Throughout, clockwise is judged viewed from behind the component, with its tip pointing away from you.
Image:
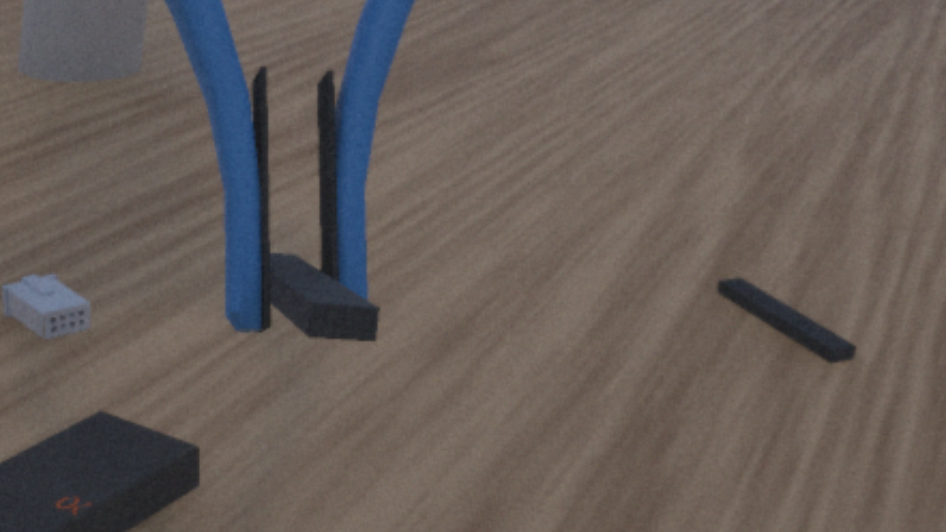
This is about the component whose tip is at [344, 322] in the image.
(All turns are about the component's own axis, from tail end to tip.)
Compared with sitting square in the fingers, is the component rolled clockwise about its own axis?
No
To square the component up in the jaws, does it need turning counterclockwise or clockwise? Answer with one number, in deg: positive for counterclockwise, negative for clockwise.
-4.1
